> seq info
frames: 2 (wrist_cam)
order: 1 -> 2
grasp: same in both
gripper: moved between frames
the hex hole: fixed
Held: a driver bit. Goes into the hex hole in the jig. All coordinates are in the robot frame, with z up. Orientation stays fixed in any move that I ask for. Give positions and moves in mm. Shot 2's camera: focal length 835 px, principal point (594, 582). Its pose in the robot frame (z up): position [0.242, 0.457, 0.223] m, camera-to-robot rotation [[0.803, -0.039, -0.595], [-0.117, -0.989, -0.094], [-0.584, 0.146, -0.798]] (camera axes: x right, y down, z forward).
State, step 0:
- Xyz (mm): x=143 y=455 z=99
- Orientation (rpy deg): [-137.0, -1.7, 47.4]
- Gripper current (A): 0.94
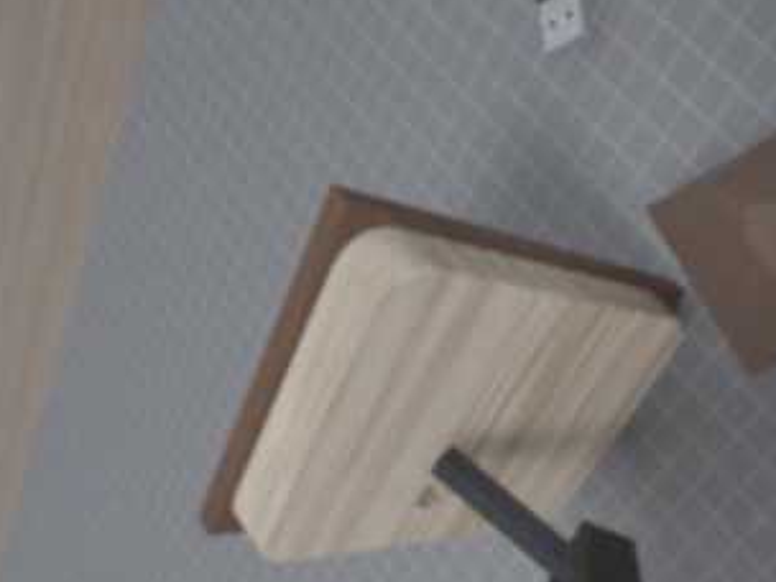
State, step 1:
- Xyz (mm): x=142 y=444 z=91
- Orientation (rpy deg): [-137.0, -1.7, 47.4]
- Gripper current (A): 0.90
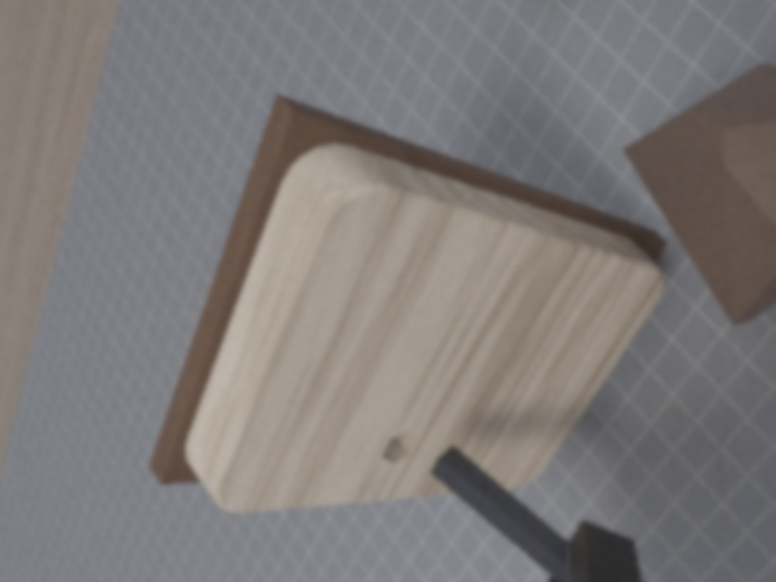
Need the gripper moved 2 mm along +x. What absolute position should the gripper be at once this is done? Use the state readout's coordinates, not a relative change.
x=144 y=444 z=91
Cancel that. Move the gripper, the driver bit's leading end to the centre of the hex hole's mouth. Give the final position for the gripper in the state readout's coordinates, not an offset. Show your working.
Now at x=142 y=444 z=91
Move by x=-11 y=4 z=1
x: 142 - 11 = 131
y: 444 + 4 = 448
z: 91 + 1 = 92
Answer: x=131 y=448 z=92
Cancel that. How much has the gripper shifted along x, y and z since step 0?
x=-1 y=-11 z=-8
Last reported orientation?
[-137.0, -1.7, 47.4]
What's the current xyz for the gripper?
x=142 y=444 z=91
